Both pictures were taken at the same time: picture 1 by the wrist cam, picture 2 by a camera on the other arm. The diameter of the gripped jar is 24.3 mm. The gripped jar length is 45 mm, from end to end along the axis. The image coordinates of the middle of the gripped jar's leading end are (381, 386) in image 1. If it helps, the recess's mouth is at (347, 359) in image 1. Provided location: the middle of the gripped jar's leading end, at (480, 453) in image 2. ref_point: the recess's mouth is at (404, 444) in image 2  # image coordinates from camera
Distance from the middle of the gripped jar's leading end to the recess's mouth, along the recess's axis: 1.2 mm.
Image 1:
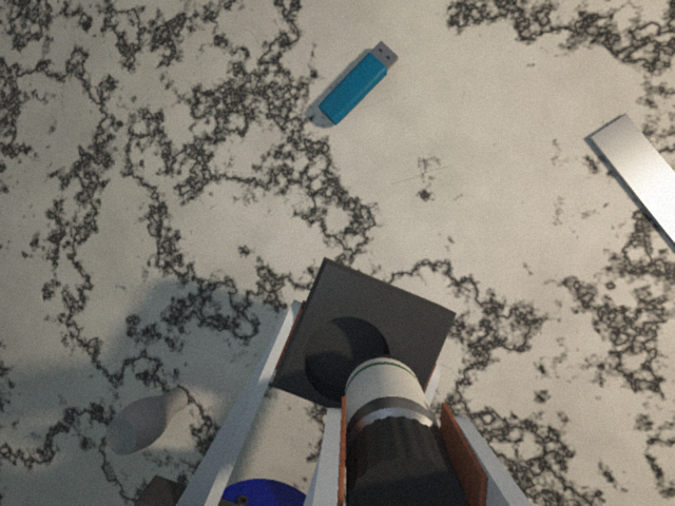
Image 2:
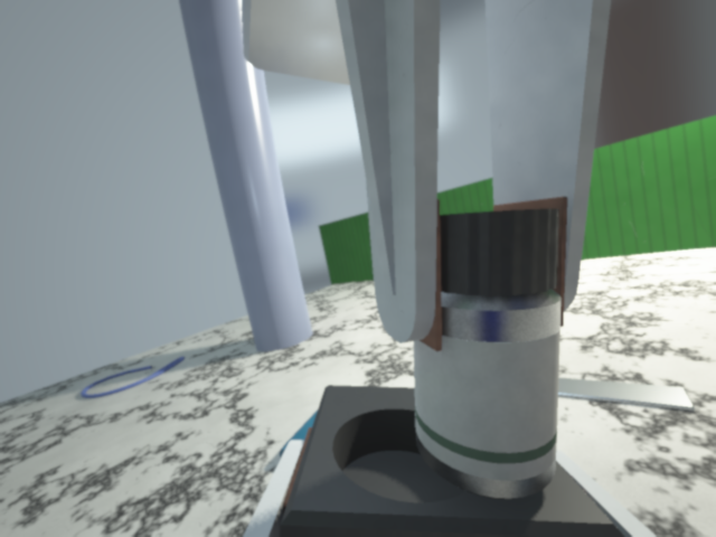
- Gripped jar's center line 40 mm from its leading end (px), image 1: (402, 489)
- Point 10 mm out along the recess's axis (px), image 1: (349, 372)
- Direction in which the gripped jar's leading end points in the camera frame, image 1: [0.04, -0.07, 1.00]
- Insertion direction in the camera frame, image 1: [-0.05, -0.03, 1.00]
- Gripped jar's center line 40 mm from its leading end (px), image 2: (480, 245)
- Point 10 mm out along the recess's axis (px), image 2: (405, 397)
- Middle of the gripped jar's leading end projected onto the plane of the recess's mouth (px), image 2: (480, 459)
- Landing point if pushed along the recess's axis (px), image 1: (380, 384)
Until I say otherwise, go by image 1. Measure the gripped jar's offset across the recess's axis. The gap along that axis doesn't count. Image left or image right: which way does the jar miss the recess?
Image right
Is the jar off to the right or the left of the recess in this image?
The right
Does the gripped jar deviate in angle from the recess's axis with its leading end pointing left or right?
Right
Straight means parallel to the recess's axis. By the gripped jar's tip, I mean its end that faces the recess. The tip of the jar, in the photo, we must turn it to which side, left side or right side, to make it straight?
left
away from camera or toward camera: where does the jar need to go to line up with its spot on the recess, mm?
toward camera, 12 mm
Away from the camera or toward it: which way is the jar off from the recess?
away
